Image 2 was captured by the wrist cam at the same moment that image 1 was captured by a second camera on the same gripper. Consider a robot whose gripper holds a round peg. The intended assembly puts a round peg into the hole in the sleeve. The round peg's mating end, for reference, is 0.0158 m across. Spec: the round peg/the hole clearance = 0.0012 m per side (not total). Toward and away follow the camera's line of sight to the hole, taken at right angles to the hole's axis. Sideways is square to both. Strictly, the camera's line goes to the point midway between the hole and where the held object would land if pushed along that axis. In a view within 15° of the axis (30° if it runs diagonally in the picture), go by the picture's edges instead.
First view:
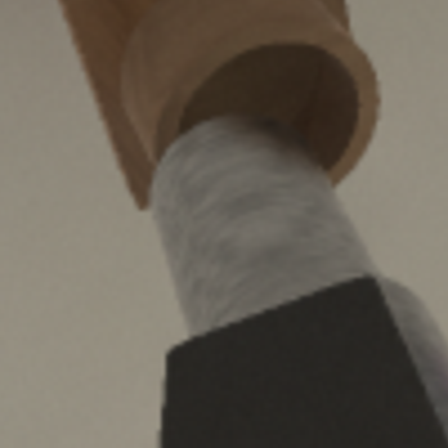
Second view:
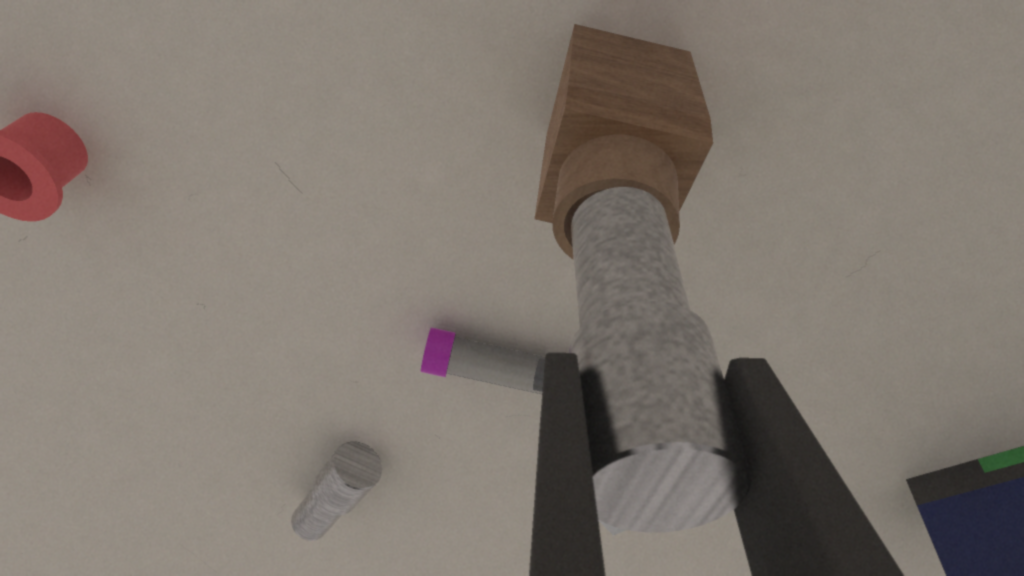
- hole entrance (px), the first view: (268, 128)
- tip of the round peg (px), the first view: (235, 190)
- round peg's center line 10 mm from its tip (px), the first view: (259, 249)
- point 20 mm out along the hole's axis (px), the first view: (353, 254)
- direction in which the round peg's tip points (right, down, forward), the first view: [-0.11, -0.54, 0.83]
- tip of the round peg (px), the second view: (618, 226)
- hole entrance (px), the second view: (615, 228)
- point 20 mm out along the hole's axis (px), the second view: (611, 314)
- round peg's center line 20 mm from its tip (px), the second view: (633, 312)
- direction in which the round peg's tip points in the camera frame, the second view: [0.01, -0.69, 0.72]
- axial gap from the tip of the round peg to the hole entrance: 0.55 cm
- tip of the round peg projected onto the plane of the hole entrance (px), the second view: (619, 204)
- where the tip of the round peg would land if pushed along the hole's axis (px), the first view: (215, 158)
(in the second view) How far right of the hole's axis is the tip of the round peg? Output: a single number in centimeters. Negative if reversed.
+0.06
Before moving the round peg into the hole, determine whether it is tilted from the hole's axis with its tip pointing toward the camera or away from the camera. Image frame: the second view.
away
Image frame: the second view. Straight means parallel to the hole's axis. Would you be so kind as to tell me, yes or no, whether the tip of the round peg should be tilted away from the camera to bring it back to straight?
No
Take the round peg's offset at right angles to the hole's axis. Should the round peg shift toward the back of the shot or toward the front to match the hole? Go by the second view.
Toward the back
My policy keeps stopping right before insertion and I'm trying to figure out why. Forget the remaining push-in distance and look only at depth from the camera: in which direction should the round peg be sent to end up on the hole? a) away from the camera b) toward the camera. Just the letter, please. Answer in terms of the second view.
a
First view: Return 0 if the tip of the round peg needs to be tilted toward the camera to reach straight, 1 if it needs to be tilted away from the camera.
0
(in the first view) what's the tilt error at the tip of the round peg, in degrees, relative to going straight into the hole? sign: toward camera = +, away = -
-7°
